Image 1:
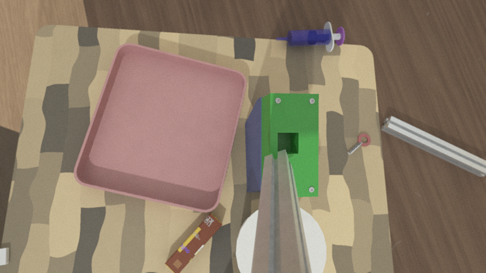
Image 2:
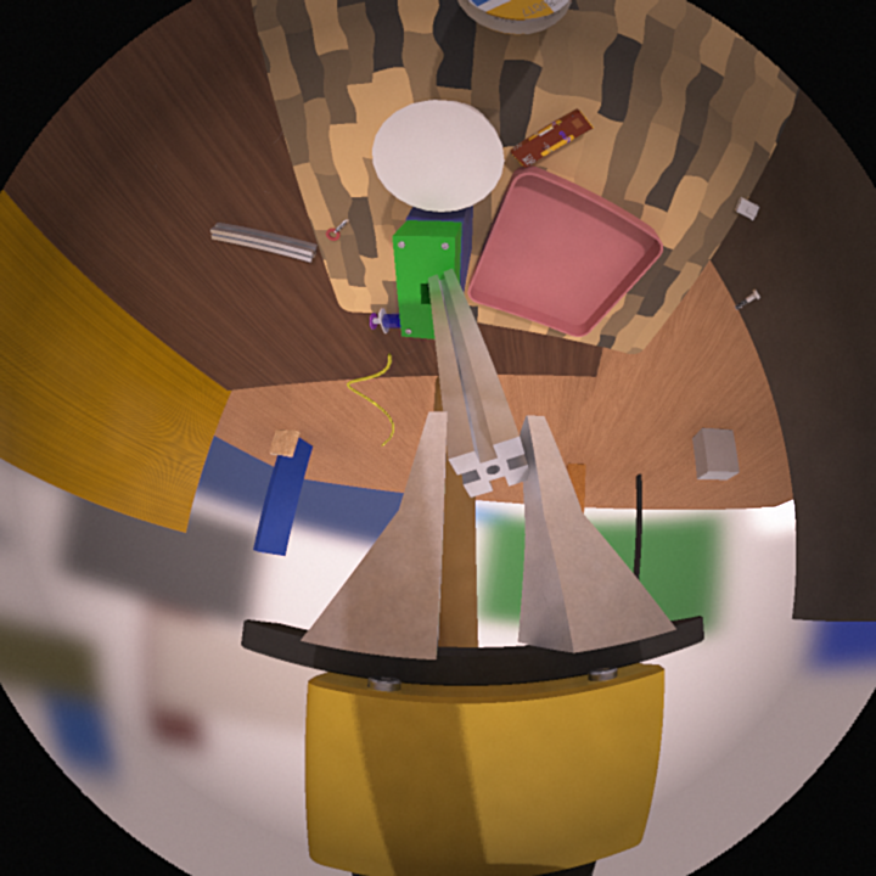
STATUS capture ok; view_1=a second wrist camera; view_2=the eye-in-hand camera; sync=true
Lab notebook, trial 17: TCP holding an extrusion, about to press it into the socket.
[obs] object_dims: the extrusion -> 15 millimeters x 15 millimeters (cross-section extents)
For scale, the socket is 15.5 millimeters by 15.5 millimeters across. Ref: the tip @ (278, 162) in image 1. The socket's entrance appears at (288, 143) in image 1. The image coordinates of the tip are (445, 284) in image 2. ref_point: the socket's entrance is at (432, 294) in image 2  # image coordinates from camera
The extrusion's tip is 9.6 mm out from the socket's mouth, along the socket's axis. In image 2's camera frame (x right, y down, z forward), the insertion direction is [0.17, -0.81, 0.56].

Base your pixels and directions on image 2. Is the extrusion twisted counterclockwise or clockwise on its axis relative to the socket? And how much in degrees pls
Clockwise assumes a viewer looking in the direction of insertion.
counterclockwise, 22 degrees

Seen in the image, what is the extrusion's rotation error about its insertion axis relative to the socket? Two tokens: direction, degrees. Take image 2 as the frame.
anticlockwise 22
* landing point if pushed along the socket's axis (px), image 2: (447, 277)

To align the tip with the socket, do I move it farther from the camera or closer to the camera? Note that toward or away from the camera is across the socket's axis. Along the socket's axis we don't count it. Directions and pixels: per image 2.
farther

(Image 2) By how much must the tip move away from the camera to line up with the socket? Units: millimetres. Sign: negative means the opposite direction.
15

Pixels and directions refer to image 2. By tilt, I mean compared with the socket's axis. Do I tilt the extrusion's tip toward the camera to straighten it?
Yes.
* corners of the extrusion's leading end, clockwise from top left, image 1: (264, 156), (285, 149), (292, 168), (272, 175)
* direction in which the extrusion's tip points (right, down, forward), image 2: [-0.06, -0.69, 0.72]
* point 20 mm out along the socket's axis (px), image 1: (296, 144)

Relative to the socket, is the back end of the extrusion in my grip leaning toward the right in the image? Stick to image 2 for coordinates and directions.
Yes

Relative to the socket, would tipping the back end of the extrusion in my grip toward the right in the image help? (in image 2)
No

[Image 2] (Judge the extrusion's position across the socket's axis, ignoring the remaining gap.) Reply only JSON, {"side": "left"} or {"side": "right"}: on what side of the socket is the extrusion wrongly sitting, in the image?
{"side": "right"}

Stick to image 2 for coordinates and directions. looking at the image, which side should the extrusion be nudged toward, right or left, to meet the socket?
left
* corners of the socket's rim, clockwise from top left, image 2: (420, 283), (444, 284), (444, 305), (421, 303)
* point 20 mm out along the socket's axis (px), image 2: (426, 310)
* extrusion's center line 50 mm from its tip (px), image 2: (453, 314)
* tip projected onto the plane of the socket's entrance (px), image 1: (275, 161)
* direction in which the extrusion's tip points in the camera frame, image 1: [0.10, -0.21, 0.97]
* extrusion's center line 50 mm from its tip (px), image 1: (279, 190)

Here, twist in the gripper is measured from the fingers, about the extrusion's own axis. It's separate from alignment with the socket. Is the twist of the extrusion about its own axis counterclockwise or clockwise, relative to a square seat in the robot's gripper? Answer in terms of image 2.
counterclockwise
